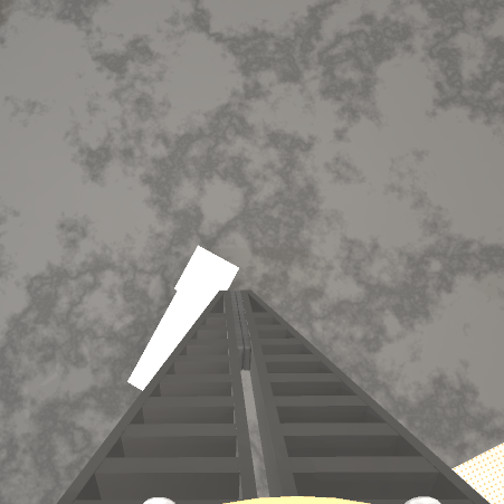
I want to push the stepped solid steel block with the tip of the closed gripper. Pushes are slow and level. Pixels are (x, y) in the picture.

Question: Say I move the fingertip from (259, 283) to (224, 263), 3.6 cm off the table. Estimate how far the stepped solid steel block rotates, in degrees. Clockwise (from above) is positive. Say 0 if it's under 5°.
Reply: -17
